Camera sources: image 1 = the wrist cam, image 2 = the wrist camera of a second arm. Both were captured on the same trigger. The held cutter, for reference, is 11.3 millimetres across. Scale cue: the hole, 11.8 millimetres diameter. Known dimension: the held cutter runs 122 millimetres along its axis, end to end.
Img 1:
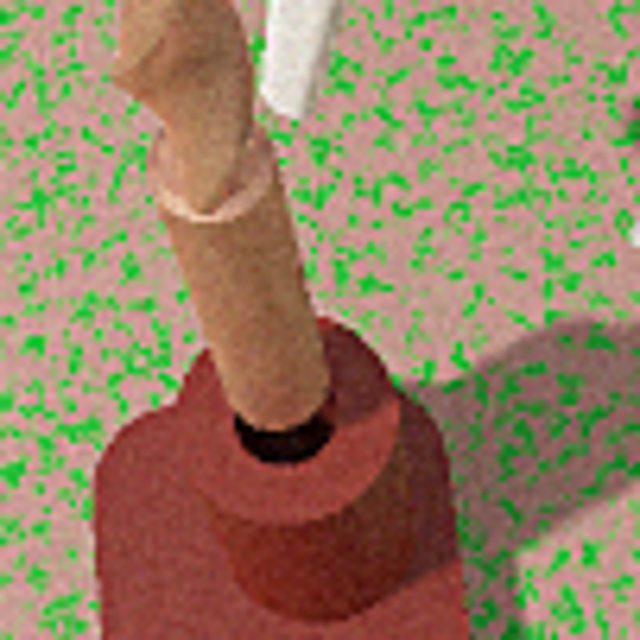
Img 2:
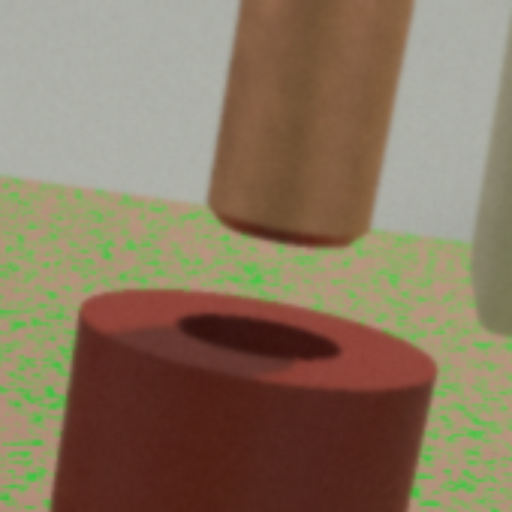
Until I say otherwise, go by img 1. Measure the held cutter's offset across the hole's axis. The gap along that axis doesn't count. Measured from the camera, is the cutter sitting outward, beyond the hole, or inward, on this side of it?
Outward
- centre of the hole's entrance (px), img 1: (285, 416)
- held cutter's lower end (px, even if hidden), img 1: (277, 384)
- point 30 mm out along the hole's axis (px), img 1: (254, 312)
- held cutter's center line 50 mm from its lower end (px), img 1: (216, 182)
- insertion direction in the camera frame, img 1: [0.20, 0.36, 0.91]
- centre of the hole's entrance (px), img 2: (258, 336)
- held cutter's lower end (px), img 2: (285, 232)
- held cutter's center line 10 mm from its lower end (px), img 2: (312, 80)
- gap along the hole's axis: 7.5 mm
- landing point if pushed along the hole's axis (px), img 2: (265, 340)
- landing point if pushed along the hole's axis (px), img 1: (285, 408)
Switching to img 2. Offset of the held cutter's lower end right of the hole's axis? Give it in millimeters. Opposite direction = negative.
0.5
